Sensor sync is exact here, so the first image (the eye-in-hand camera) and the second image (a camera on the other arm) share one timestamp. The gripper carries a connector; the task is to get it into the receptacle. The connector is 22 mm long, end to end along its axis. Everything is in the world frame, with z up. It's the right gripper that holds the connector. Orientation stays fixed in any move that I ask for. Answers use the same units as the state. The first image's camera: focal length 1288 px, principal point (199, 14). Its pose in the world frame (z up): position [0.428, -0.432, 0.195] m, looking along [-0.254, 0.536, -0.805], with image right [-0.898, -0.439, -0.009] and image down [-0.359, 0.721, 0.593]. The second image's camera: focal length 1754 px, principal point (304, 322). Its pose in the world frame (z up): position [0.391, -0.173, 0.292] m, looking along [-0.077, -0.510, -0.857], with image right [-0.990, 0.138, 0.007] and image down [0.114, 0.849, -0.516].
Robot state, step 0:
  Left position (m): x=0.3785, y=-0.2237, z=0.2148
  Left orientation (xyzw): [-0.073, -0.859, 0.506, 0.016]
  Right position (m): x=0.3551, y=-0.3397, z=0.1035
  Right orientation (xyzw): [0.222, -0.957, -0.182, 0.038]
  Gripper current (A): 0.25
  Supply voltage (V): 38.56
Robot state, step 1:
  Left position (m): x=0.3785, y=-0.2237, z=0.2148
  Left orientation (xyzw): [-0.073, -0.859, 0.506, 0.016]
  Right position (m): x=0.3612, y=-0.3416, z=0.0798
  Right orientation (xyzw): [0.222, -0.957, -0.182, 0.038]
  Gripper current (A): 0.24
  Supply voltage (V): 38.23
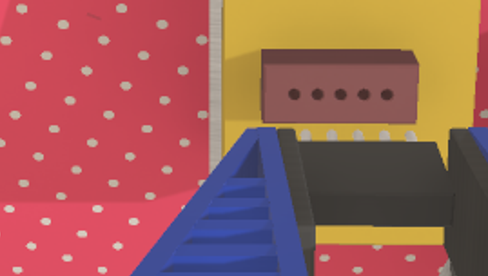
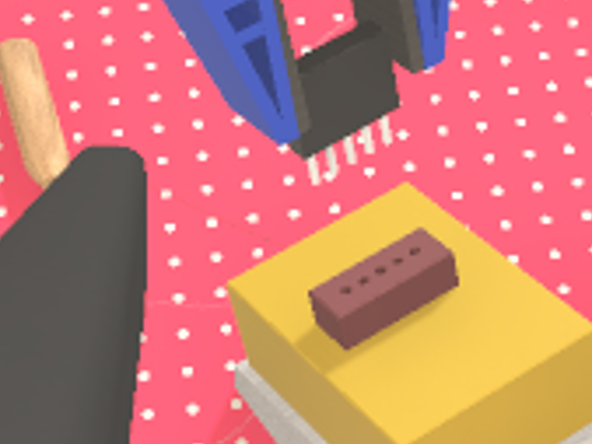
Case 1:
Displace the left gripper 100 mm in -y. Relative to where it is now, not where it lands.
x=0.0000, y=-0.1000, z=0.0000

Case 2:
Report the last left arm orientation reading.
[-0.073, -0.859, 0.506, 0.016]
